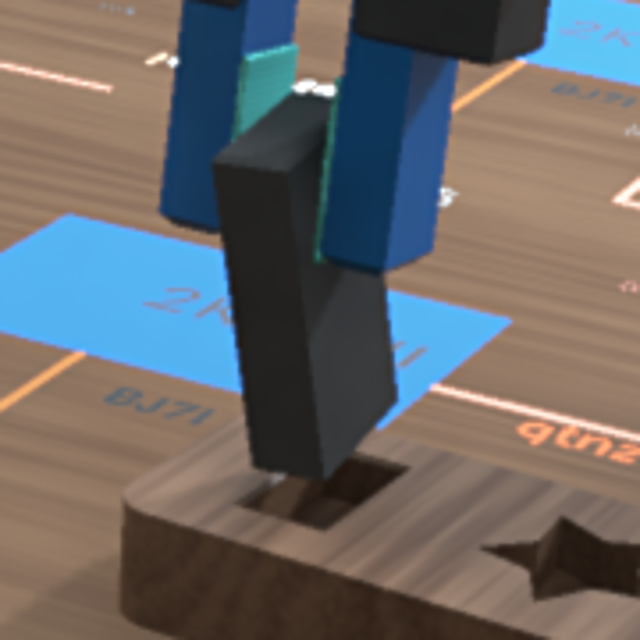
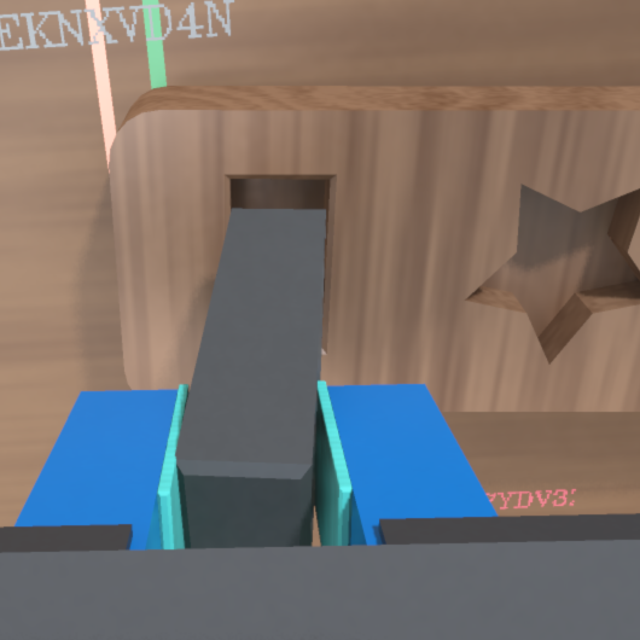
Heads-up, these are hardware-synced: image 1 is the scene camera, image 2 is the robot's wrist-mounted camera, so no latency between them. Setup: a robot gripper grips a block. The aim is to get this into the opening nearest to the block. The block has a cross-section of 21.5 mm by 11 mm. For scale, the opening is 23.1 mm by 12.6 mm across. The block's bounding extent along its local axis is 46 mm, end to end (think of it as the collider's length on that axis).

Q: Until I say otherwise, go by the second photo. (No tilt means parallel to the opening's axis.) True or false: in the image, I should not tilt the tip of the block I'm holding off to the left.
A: False

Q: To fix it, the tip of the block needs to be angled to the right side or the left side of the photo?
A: It needs to be angled to the left side.

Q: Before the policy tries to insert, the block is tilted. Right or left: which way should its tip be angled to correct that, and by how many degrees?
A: Left, 6 degrees

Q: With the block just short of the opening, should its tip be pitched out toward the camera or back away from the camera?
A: Back away from the camera

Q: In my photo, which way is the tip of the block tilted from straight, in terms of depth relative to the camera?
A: Toward the camera

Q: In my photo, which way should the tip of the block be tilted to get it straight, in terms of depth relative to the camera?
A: Away from the camera

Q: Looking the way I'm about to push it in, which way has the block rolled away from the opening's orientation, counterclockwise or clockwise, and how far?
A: Counterclockwise, 2°.

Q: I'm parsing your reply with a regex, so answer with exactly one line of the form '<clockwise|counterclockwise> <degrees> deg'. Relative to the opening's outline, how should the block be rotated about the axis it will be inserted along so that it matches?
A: clockwise 2 deg

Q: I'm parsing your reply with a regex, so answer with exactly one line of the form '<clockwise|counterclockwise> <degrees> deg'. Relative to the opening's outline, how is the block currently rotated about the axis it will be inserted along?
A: counterclockwise 2 deg
